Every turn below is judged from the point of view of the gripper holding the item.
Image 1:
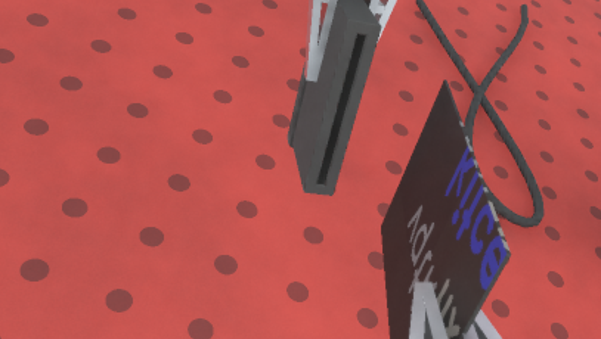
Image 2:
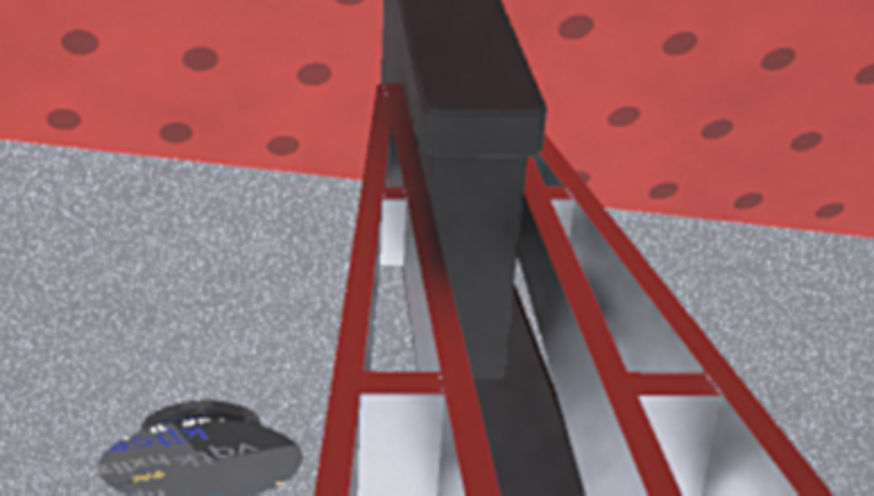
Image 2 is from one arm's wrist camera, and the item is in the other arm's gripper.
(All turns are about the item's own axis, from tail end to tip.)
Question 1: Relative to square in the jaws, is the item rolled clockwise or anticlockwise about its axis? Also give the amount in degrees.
18° clockwise
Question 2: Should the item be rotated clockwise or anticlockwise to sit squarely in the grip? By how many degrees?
18° anticlockwise
